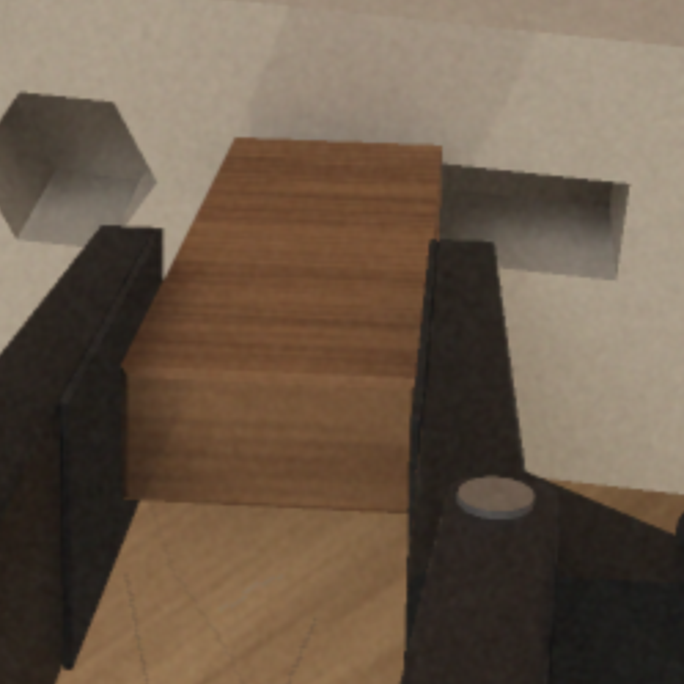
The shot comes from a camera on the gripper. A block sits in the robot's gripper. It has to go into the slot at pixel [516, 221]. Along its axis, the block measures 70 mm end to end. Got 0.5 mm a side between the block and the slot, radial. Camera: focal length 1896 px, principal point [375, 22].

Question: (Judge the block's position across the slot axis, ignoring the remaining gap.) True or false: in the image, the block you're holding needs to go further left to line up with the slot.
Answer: False
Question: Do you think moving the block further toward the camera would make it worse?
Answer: Yes
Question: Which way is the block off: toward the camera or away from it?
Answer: Toward the camera, 2.7 mm.
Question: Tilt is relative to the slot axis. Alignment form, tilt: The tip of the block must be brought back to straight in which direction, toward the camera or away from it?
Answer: The tip must be brought back 8° toward the camera.
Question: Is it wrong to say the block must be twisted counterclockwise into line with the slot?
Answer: Yes
